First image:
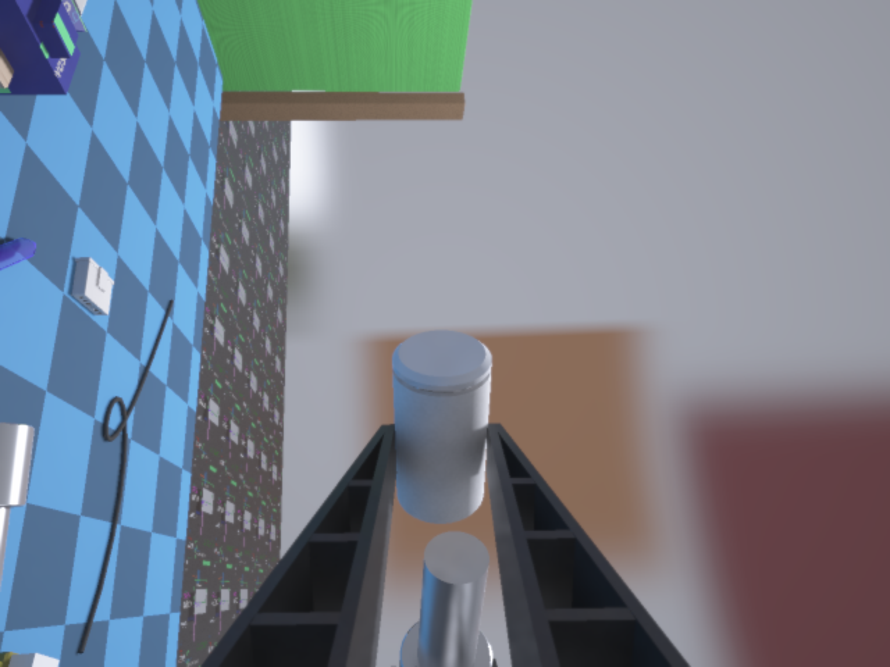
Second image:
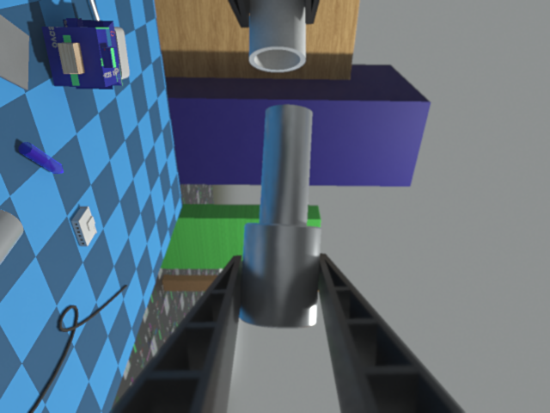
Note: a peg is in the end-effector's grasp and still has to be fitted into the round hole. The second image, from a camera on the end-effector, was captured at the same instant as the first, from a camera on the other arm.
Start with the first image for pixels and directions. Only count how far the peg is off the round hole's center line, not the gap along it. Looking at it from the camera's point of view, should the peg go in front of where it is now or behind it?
behind
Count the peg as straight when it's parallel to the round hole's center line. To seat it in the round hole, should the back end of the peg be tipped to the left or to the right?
right
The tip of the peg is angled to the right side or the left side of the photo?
It is angled to the right side.
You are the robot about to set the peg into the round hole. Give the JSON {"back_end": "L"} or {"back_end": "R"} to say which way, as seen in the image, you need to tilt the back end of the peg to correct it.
{"back_end": "R"}
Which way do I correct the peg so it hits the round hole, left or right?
left
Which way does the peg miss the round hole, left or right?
right
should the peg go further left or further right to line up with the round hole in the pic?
further left
